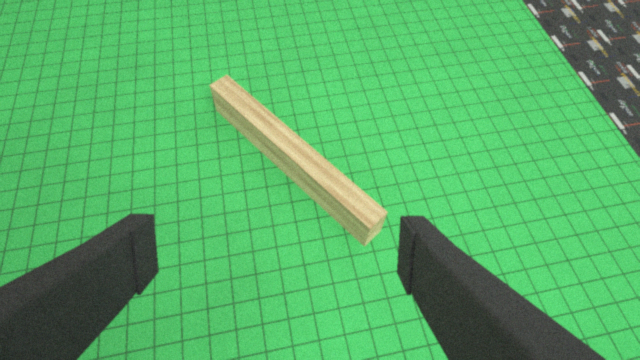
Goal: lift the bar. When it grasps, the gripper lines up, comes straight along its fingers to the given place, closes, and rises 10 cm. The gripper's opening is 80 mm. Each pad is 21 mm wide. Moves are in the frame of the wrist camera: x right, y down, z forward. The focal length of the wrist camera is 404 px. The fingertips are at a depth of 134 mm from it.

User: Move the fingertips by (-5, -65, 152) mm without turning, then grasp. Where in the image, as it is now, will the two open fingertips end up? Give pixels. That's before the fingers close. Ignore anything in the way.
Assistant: (237, 116) and (350, 118)

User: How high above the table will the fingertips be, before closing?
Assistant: 33 mm

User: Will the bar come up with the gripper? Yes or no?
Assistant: No
